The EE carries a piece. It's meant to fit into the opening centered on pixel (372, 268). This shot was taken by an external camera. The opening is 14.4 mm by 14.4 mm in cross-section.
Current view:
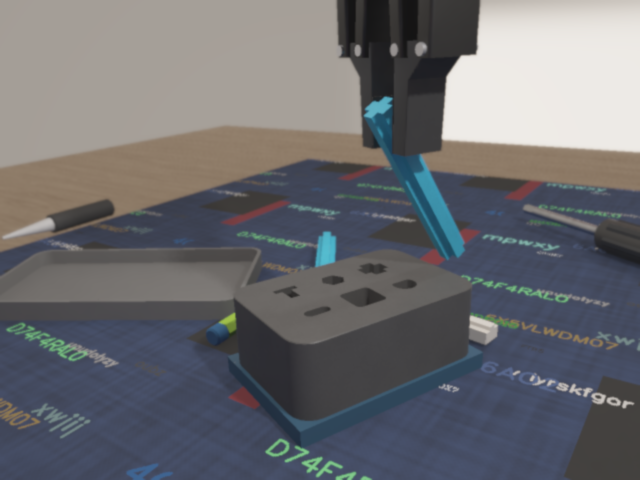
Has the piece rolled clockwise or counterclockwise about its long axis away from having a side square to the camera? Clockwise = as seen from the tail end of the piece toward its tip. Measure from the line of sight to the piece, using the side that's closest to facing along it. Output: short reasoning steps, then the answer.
Across its tip, its midline runs from (443, 258) to (460, 241)
Square to the camera, that would run from (440, 255) to (463, 244)
So it's rolled about 27° counterclockwise
Answer: Counterclockwise

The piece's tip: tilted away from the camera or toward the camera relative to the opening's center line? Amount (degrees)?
Away, 25°

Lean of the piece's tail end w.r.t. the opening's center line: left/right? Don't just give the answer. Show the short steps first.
Tip at (452, 249)
50 mm back along its center line: (414, 176)
If it were straight, that would be at (456, 149)
The difference has a component of 43.1 px left
At about 2.22 px/mm, that's 43.1 / 2.22 = 19.4 mm
Its tail end leans asin(19.4 / 50) = 23° that way, so its tip points right
Answer: Left

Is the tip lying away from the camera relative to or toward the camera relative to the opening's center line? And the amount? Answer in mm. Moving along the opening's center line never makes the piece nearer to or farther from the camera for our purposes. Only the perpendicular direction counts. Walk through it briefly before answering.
Tip at (452, 249), opening at (372, 268)
Gap along the axis ≈ 7.6 mm
Pushed straight in, it lands at (451, 264)
Its miss has a component of 6.5 px away from the camera
Scale that way ≈ 0.74 px/mm
Offset = 6.5 / 0.74 = 8.8 mm
Answer: Away, 8.8 mm

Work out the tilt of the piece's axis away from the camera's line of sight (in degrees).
47°

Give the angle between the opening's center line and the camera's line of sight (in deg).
68°

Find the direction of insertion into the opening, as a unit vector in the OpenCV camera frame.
[0.04, 0.94, 0.33]

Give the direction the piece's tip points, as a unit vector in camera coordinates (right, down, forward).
[0.48, 0.67, 0.57]

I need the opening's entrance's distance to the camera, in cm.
28.4 cm
